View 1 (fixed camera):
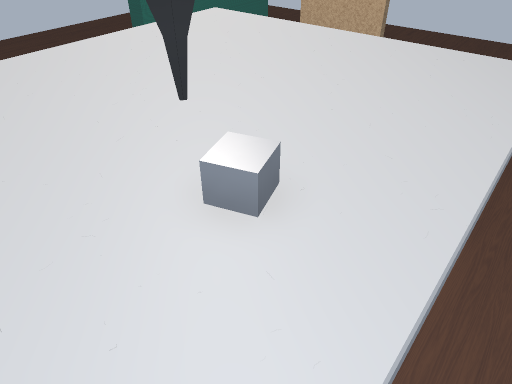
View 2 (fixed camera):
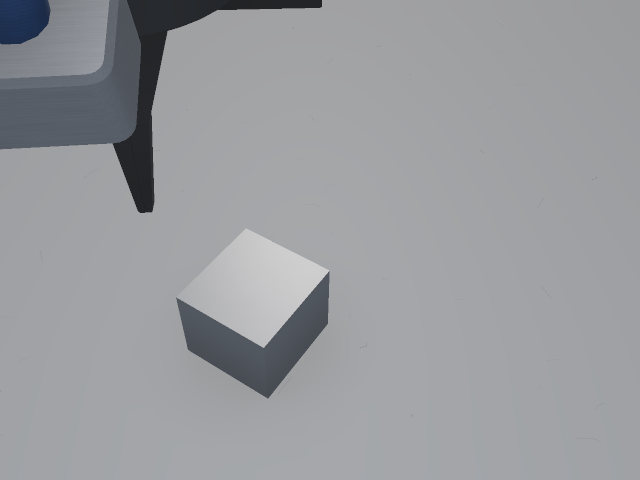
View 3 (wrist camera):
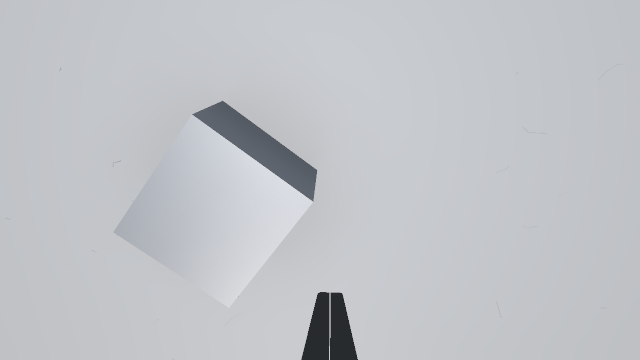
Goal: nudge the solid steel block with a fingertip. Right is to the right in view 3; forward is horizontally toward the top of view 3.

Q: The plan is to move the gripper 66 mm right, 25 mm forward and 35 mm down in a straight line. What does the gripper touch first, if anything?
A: Nothing
